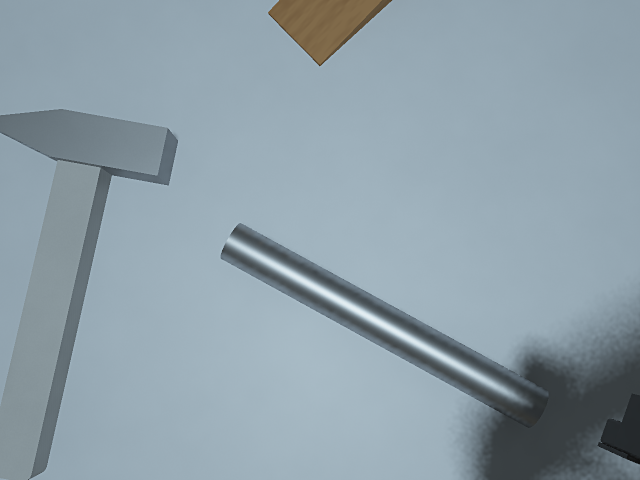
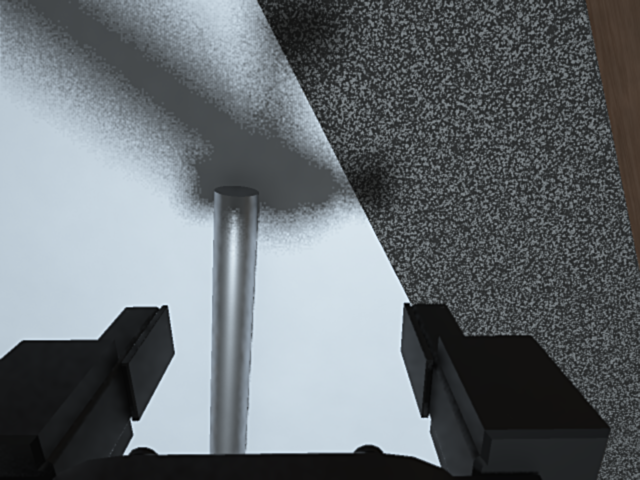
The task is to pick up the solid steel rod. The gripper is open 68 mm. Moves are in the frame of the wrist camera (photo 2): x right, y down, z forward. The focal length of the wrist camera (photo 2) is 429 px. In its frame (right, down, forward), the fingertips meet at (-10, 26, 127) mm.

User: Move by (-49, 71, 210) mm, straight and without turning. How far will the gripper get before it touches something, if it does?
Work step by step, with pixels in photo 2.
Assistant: Path of the gripper's tip: (286, 328) to (244, 364)
Height above the table: 152 mm to -21 mm
After 200 mm, a finger hits the table at (295, 352).
Answer: About 200 mm

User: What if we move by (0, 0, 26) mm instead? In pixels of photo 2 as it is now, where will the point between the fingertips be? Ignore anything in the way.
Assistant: (292, 313)

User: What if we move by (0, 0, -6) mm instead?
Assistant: (285, 332)
